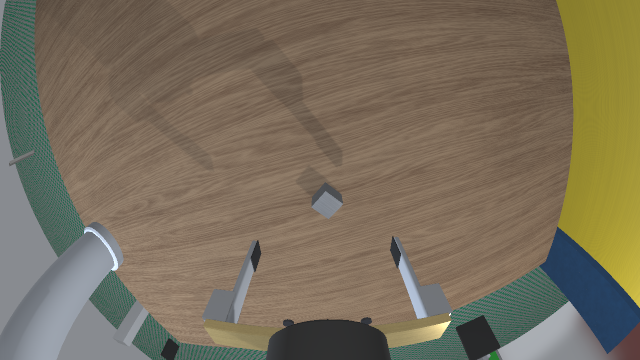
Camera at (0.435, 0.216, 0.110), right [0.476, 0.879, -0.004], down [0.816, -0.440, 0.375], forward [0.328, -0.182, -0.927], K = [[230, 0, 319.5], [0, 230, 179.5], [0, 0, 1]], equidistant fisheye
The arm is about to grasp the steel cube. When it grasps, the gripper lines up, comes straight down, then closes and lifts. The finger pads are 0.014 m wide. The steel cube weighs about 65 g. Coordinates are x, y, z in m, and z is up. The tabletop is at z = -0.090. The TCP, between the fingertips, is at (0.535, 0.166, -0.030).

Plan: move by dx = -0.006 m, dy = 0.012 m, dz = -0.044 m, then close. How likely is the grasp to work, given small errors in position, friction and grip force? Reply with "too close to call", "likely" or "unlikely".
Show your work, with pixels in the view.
Open fingertips: (277, 208) and (388, 204)
Their height above the table: 0.015 m
Way in: clear.
The fingers overlap it by 0.005 m from their tips.
Width at the pads: 0.028 m
Once gripped, the pads press on it head-on.
Weight: about 65 g
Center of mass: (326, 200), 0.003 m horizontally from the middle of where it's gripped
The pads can hold that.
Answer: likely

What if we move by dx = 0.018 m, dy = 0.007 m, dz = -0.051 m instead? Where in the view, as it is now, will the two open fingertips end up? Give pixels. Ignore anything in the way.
(287, 225) and (390, 221)

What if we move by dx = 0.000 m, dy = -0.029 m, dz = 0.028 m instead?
(222, 281) and (362, 283)
